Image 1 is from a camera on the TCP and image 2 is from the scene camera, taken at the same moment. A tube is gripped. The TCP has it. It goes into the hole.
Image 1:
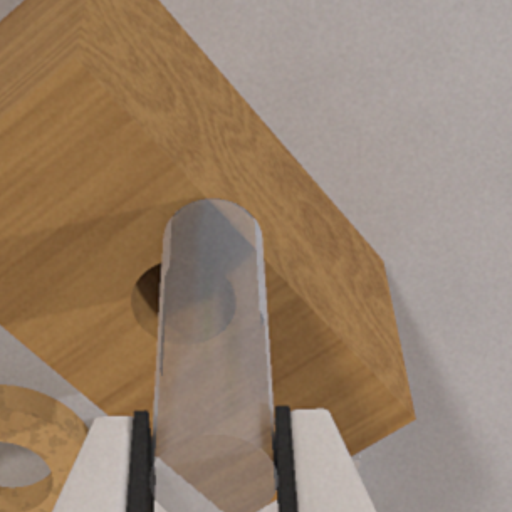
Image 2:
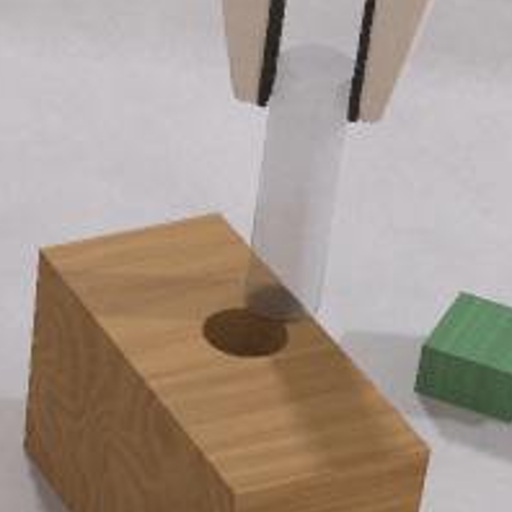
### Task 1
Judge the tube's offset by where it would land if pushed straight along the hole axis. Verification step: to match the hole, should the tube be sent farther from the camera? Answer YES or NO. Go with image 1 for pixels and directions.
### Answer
YES

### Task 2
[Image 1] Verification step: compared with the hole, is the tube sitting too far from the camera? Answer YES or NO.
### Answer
NO

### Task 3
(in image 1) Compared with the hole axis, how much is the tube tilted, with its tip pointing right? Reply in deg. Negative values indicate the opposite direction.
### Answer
0
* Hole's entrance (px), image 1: (183, 303)
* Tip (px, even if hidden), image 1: (213, 238)
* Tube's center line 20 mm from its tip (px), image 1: (213, 326)
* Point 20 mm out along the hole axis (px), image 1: (180, 393)
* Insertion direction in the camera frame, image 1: [-0.04, -0.65, 0.75]
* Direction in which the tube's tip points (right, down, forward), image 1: [-0.04, -0.65, 0.75]
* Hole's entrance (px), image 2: (245, 332)
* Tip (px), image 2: (281, 303)
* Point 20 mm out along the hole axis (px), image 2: (258, 234)
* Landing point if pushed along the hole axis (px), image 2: (281, 303)
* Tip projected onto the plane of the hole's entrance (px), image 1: (213, 237)
